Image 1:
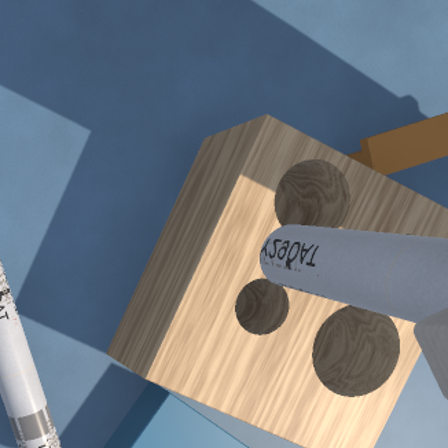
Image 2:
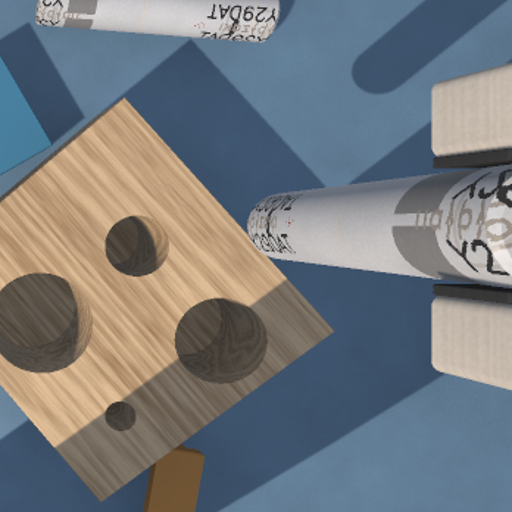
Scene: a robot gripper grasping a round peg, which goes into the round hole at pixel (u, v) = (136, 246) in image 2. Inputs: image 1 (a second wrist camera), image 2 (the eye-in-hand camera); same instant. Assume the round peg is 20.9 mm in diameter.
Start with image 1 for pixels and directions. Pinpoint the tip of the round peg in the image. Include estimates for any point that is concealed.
(287, 255)
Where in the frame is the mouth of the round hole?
(262, 306)
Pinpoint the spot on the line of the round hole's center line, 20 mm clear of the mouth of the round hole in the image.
(290, 312)
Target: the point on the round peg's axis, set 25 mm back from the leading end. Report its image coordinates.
(337, 264)
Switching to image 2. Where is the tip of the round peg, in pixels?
(282, 226)
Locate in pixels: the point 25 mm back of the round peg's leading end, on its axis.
(320, 226)
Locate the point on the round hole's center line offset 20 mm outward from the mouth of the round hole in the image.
(151, 250)
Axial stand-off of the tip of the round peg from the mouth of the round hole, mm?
50.3 mm
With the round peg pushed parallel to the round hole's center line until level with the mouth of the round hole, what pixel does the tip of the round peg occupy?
(218, 220)
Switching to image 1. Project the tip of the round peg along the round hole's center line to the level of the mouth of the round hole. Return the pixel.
(214, 252)
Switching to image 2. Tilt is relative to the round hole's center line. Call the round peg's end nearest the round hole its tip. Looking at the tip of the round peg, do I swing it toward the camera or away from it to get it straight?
Toward
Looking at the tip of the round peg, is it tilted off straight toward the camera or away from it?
Away
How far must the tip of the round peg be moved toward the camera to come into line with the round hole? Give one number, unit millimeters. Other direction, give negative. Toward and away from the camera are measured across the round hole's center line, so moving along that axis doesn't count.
28.6
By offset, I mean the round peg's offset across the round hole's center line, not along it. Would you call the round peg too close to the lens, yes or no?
No
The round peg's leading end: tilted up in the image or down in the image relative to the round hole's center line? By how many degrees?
2 degrees down
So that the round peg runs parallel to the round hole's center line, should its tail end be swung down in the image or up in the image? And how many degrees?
2 degrees down
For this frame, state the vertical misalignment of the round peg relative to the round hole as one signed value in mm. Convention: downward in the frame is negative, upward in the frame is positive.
+16.0 mm
